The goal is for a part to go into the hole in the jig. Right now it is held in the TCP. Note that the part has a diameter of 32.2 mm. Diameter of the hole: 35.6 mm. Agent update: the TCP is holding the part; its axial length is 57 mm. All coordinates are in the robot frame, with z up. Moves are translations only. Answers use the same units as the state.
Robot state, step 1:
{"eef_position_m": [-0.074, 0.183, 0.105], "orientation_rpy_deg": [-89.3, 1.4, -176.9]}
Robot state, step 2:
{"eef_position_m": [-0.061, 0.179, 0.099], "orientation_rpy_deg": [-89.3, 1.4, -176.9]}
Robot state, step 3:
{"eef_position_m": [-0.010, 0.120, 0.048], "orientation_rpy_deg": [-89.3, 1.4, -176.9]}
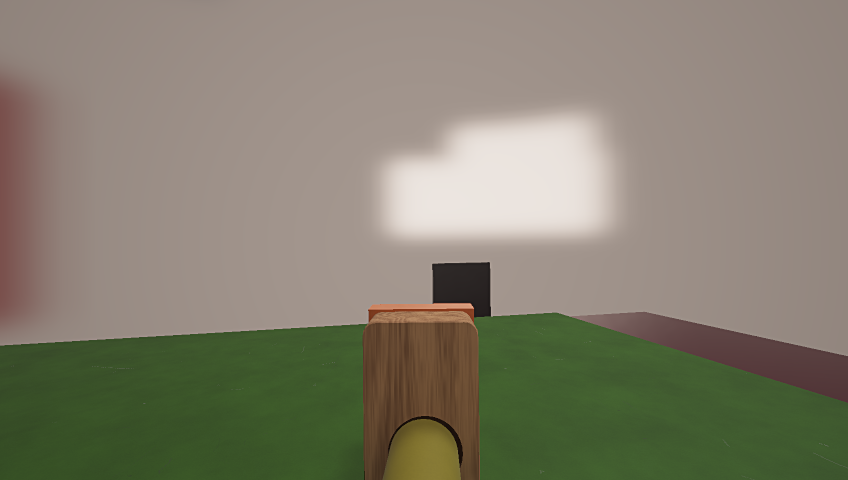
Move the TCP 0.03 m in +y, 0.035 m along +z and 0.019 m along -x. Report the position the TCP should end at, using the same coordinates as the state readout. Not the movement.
[-0.029, 0.150, 0.083]
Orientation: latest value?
[-89.3, 1.4, -176.9]
